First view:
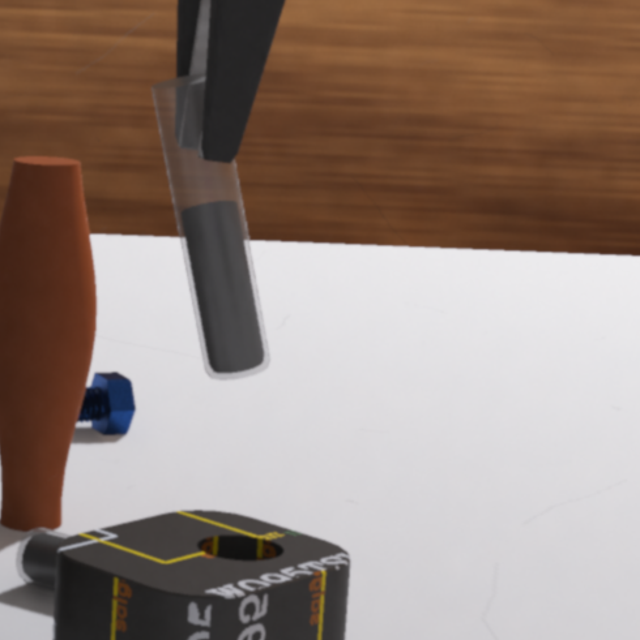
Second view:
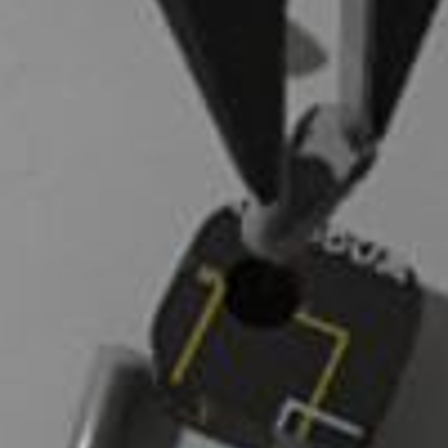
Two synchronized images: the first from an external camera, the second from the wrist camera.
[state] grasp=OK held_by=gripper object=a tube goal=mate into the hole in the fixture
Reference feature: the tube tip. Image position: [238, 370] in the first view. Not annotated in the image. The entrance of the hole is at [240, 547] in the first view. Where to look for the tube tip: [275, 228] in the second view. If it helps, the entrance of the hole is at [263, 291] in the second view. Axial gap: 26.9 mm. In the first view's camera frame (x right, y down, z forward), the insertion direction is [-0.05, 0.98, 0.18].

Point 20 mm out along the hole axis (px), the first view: [248, 416]
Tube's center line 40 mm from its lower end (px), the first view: [189, 103]
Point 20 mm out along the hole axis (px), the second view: [266, 238]
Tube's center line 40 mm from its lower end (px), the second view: [329, 152]
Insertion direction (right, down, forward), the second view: [-0.05, 0.36, 0.93]
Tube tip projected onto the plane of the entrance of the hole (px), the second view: [270, 300]
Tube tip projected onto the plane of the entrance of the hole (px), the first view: [227, 548]
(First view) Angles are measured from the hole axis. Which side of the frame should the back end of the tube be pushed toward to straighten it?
Right
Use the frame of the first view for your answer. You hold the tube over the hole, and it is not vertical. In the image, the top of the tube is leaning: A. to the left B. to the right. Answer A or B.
A
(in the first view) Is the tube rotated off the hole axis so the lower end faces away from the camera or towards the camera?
Away
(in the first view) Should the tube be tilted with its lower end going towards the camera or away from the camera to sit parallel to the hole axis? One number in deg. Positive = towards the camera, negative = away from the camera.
3
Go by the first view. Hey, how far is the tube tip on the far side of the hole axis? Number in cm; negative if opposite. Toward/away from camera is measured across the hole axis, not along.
-0.06
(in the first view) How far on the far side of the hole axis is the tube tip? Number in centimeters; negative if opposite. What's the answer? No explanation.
-0.06
